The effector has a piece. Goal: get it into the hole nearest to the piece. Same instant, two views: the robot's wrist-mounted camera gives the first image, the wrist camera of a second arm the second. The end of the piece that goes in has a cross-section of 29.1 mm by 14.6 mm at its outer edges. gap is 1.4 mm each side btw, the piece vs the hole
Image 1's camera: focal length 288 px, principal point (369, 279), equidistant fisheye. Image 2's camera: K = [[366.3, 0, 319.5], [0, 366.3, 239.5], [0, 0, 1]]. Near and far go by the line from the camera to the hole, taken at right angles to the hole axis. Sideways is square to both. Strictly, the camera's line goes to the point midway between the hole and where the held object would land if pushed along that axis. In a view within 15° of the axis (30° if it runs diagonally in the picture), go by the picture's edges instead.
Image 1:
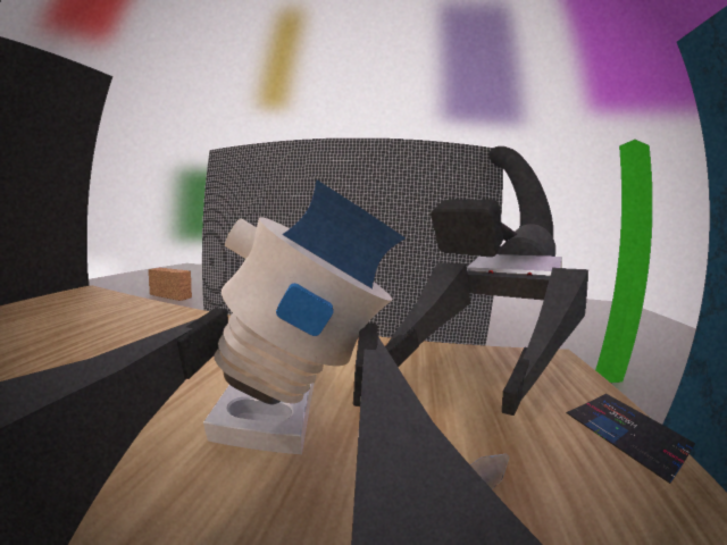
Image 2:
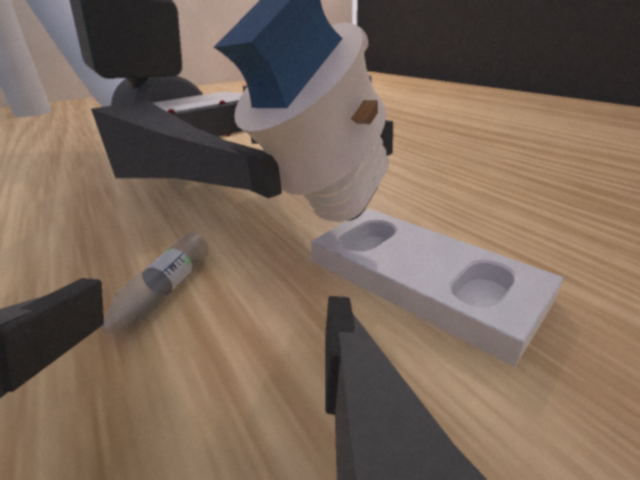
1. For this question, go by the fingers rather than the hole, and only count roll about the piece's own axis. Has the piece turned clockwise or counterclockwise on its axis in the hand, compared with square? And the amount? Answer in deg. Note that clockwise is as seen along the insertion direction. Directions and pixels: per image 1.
12° counterclockwise
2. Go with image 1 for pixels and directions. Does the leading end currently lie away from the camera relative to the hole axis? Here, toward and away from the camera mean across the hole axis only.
No
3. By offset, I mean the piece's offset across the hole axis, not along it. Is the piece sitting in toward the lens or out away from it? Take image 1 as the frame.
in
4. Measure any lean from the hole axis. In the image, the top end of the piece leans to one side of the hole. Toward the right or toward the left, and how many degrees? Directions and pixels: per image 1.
Toward the right, 27°
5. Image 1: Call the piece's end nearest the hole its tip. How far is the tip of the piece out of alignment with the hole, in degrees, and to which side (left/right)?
27 degrees, left
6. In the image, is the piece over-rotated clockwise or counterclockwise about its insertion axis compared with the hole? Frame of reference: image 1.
counterclockwise
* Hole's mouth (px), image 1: (259, 408)
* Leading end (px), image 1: (252, 386)
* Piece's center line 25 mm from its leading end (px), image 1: (275, 343)
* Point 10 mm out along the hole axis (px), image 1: (257, 391)
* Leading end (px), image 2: (357, 198)
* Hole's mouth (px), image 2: (368, 234)
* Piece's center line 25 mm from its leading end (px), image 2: (339, 159)
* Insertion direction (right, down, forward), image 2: [0.03, 0.86, 0.51]
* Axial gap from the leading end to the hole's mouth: 17.1 mm
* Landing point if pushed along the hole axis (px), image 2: (357, 229)
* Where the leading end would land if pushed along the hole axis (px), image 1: (255, 417)
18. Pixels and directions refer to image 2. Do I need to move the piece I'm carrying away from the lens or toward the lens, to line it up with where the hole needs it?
I need to move it toward the lens.
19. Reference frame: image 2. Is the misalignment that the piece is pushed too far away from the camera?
Yes
